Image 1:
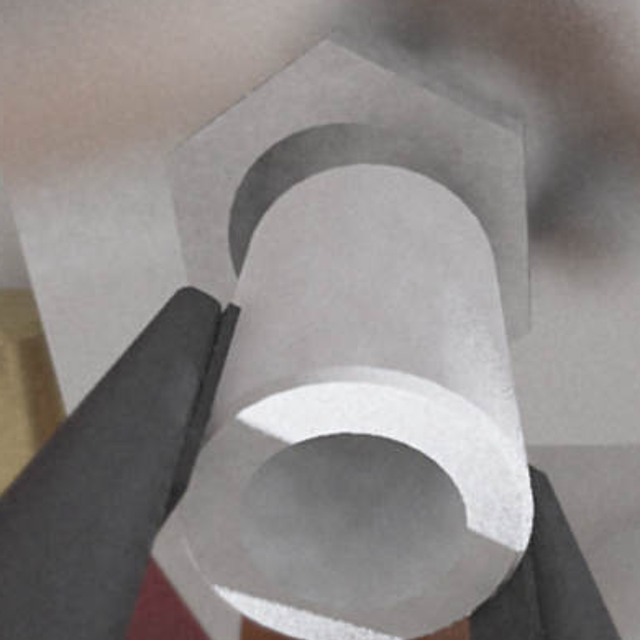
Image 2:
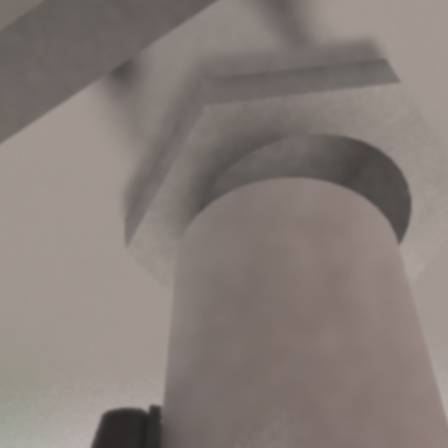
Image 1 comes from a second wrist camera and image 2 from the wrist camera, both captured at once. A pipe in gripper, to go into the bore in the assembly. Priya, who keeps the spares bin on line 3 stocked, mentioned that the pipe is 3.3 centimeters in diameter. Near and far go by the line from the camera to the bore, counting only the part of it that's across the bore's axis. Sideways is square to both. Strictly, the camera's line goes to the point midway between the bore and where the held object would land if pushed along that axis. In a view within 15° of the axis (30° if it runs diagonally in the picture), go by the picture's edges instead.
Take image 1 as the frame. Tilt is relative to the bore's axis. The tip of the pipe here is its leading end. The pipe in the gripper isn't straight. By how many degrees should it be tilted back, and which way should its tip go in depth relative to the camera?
2°, tip away from the camera
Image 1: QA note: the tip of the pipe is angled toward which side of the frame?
Left
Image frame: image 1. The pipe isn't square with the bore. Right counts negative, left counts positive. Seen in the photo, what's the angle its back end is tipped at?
-8°
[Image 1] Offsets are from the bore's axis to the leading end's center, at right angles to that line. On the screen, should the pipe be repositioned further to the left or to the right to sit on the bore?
It should be repositioned further to the left.
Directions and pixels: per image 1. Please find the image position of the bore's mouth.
(350, 247)
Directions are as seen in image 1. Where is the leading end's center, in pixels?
(370, 283)
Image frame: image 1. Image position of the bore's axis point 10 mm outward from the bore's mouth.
(337, 274)
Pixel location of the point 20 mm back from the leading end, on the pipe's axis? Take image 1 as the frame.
(365, 362)
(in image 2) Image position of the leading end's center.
(287, 268)
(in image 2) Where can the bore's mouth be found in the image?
(304, 226)
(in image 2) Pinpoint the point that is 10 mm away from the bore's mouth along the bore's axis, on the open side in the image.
(319, 270)
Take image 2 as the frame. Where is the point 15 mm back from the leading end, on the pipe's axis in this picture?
(295, 347)
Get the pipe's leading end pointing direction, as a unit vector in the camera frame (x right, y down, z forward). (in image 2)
[-0.02, -0.52, 0.85]
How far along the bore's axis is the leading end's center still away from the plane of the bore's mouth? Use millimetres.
8 mm
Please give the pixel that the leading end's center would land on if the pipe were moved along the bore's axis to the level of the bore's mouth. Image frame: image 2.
(277, 230)
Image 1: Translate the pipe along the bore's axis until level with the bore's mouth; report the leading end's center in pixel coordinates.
(379, 260)
